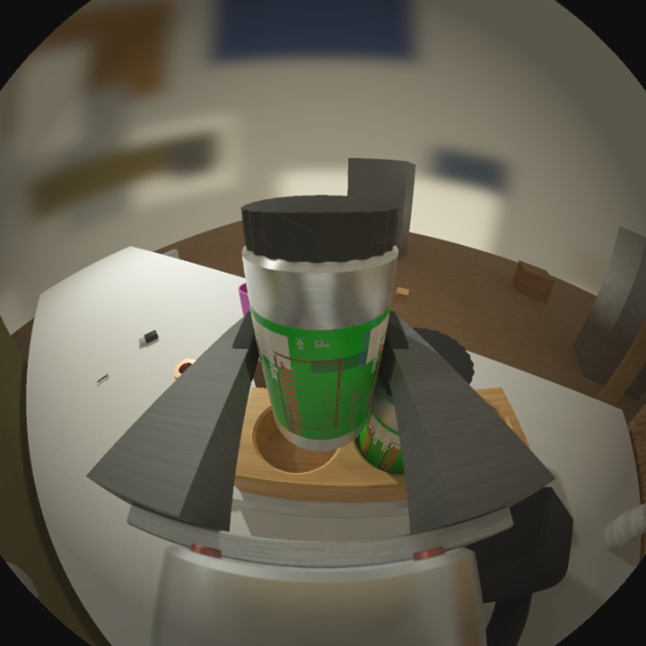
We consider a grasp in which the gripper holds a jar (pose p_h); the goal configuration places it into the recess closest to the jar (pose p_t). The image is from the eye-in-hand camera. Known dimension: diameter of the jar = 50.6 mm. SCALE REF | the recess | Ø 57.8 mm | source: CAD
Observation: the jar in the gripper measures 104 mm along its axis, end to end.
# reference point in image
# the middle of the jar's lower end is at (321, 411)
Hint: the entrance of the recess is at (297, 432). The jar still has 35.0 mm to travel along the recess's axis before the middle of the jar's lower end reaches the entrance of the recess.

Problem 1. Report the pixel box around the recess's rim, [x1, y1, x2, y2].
[255, 399, 340, 471]

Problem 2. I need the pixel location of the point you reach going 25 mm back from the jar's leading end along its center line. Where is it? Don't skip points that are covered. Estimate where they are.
(320, 381)

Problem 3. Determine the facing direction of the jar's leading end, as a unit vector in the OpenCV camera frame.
[0.00, 0.82, 0.57]

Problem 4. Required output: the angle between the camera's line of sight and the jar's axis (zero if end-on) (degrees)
35°

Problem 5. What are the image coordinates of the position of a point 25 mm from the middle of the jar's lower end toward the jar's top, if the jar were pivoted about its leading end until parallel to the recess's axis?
(320, 382)

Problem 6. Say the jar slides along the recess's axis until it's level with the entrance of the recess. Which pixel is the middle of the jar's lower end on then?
(321, 441)

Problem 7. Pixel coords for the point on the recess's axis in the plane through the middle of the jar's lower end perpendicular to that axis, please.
(292, 402)

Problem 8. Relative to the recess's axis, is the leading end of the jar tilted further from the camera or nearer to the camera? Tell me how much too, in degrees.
0°

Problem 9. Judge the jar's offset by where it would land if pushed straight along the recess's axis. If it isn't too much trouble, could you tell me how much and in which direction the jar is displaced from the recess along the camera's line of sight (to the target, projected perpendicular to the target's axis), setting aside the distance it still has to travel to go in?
8 mm toward the camera
